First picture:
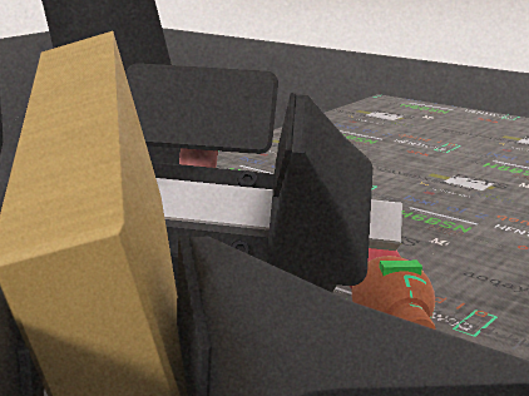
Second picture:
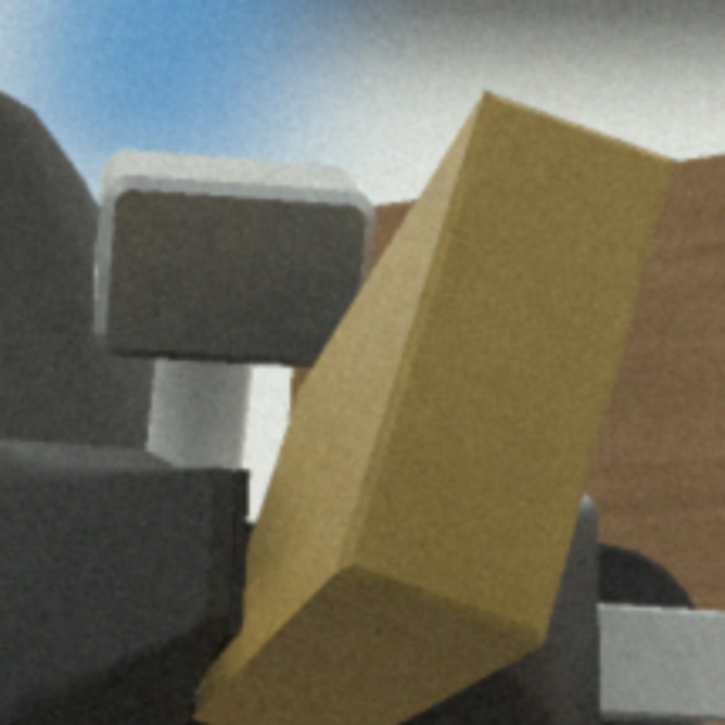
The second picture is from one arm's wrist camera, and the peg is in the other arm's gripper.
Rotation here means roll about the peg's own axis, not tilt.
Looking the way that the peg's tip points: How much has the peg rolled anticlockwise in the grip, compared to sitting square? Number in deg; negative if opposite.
15
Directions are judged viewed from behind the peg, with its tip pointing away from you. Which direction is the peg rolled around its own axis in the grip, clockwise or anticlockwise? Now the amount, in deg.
Anticlockwise, 15 deg
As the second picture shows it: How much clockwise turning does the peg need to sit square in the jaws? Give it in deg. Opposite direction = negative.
-15
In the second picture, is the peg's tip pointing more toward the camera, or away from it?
Toward
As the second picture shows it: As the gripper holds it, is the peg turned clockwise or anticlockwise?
Clockwise
